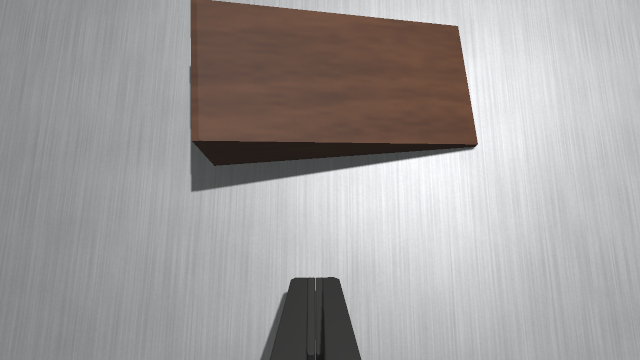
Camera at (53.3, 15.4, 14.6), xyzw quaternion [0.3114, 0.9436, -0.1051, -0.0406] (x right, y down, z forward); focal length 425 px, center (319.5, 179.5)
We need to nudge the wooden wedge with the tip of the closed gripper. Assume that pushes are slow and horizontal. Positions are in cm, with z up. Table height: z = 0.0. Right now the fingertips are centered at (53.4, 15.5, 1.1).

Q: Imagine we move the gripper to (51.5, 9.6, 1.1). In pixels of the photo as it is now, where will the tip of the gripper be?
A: (256, 105)

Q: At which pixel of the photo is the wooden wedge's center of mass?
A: (305, 86)

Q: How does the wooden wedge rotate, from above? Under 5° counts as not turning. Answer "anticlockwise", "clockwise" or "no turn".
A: clockwise
